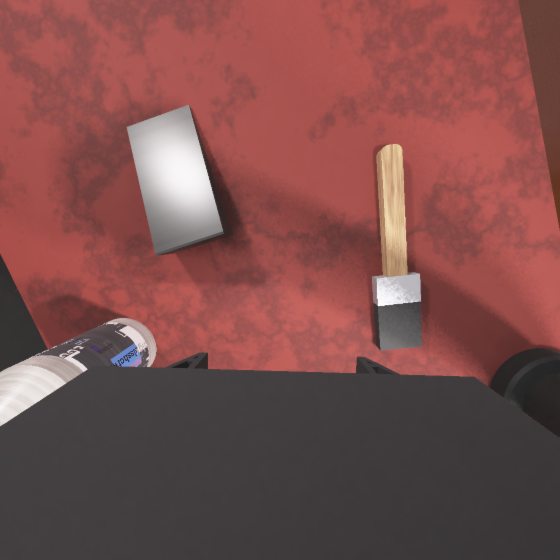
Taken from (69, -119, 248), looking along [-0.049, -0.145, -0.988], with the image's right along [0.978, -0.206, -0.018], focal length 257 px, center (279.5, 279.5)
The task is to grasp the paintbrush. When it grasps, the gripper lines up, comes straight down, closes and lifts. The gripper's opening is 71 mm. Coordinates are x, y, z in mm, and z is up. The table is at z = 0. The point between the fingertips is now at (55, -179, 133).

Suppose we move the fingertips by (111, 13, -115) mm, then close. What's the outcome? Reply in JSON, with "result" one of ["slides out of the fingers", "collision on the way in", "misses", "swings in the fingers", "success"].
{"result": "misses"}

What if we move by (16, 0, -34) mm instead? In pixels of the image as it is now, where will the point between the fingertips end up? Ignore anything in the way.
(307, 336)

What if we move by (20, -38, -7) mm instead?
(333, 422)
